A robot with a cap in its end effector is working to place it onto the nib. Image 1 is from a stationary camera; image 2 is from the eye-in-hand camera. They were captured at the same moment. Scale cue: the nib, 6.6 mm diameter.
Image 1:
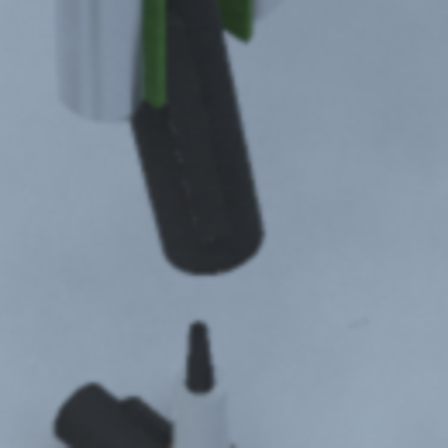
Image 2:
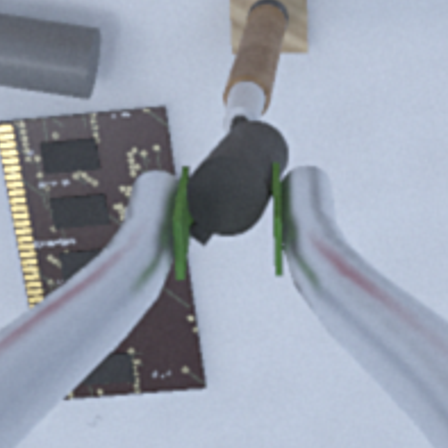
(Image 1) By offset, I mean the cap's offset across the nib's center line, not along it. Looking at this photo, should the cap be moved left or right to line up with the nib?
It should be moved left.

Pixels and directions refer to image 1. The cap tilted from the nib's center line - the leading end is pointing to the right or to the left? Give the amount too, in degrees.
9 degrees right

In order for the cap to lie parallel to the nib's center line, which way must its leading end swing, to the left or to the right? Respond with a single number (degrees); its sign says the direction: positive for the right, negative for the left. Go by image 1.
-9

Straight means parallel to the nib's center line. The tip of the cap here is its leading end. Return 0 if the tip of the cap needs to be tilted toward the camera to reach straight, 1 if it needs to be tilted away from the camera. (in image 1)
1

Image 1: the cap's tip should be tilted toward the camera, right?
no

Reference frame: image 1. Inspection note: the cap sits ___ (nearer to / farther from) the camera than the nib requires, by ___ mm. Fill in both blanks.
Farther from, 4 mm

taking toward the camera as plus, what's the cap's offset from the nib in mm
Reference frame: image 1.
-4 mm
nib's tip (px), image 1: (198,328)
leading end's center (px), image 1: (213,240)
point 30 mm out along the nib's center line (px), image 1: (192,133)
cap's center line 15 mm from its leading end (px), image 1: (188,132)
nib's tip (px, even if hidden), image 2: (235,141)
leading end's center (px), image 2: (254,154)
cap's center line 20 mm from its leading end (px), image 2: (239,176)
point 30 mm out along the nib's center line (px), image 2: (217,208)
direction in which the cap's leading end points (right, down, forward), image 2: [0.08, -0.15, 0.99]
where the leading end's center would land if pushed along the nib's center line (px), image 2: (259,134)
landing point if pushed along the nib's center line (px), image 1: (214,300)
